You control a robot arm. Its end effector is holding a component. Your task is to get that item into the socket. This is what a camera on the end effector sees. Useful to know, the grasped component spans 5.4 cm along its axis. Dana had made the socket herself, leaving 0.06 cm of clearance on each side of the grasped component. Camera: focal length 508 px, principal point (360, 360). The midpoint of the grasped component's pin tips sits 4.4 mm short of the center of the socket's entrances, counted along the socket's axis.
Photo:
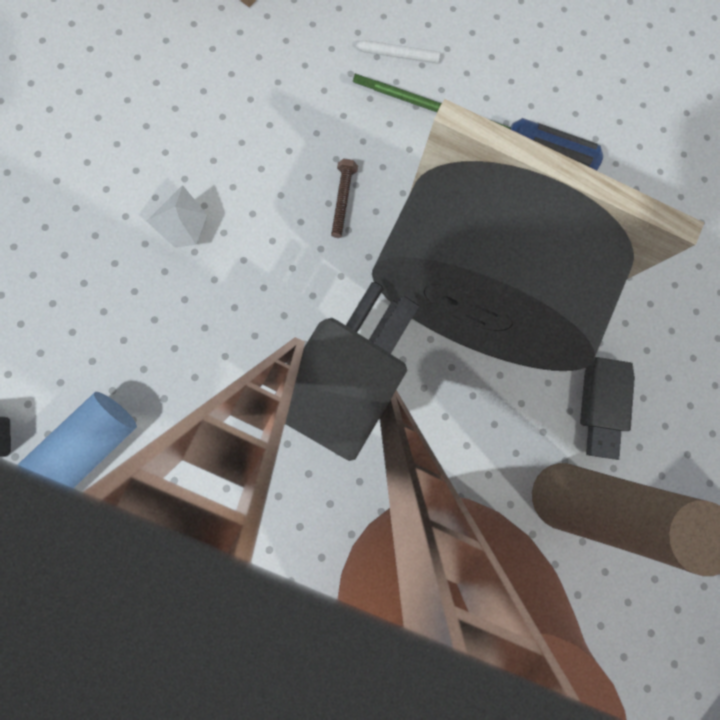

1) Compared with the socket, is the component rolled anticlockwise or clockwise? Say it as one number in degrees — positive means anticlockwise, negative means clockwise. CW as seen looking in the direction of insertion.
-11

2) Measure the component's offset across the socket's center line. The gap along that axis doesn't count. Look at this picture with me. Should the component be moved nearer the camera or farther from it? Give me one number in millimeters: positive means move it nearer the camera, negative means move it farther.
+5.1 mm

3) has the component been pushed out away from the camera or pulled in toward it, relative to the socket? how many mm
pushed out away from the camera, 5.1 mm
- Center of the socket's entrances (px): (466, 308)
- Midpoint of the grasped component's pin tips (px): (392, 294)
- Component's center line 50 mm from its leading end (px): (314, 424)
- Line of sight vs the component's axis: 75°
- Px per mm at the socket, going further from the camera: 1.0
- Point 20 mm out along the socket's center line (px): (441, 364)
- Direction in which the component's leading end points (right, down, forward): [0.51, -0.85, 0.11]
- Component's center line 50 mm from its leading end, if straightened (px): (326, 430)
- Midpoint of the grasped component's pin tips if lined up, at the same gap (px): (461, 320)
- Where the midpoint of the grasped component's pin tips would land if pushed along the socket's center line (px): (398, 282)
